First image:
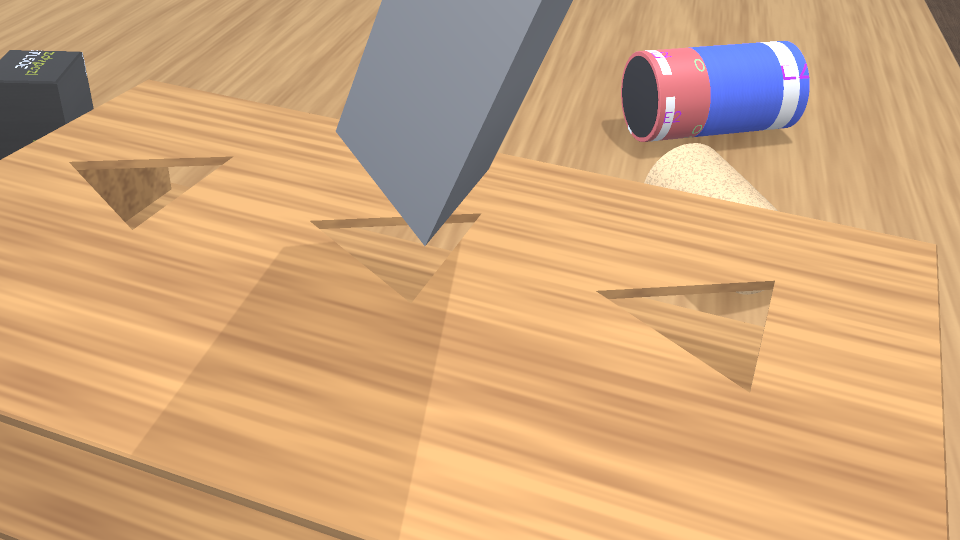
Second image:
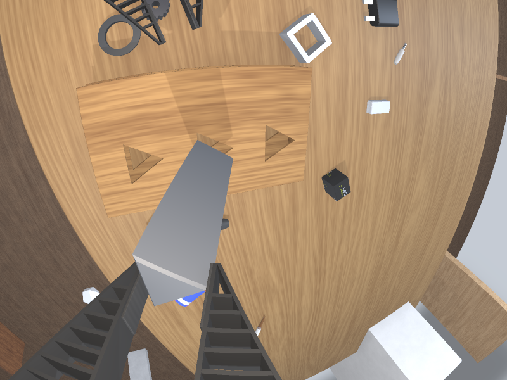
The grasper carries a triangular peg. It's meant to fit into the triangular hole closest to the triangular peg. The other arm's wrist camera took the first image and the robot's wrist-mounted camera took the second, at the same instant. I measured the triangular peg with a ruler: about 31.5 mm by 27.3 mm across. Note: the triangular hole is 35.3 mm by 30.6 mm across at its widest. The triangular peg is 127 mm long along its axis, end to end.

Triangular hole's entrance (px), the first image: (401, 243)
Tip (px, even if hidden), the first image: (415, 185)
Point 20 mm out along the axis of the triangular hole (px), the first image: (400, 151)
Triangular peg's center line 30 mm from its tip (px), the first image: (474, 52)
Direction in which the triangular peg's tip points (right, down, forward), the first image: [-0.37, 0.69, 0.62]
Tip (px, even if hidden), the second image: (210, 157)
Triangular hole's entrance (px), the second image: (210, 151)
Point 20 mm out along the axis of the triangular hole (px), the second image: (215, 159)
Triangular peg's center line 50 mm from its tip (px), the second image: (198, 188)
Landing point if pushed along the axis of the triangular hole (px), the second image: (207, 152)
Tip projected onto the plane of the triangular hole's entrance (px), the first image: (415, 245)
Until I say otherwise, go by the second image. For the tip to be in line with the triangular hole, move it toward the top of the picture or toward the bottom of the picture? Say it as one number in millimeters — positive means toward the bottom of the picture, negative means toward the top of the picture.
-0.5
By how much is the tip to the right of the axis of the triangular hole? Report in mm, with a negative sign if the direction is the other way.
-2.8
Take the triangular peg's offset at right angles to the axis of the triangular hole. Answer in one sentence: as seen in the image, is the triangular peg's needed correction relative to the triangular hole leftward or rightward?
Its needed correction is rightward.
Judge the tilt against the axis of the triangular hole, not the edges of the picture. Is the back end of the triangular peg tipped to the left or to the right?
left
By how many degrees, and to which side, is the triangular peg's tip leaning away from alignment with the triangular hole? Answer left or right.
21 degrees, right
